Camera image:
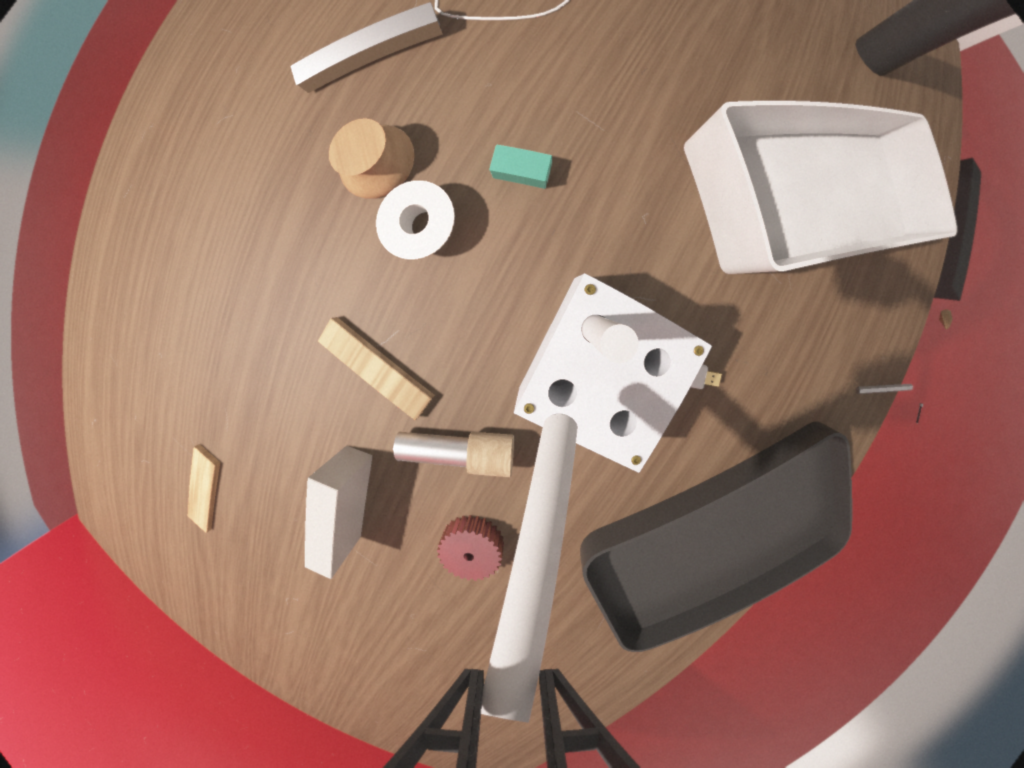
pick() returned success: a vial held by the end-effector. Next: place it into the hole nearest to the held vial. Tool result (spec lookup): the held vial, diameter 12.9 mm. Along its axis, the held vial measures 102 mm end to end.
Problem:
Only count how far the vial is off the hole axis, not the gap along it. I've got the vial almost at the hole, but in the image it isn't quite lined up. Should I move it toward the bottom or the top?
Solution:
top

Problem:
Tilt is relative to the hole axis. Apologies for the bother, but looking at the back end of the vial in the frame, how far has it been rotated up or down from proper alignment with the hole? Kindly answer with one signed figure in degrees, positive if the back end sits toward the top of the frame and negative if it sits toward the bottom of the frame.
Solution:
-28°

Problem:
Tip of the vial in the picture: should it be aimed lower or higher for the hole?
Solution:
lower

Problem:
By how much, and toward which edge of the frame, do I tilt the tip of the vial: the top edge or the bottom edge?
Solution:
28° toward the bottom edge

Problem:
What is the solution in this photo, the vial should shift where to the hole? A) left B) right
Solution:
B

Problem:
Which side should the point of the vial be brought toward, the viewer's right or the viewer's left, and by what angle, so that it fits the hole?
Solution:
The viewer's left, 8°
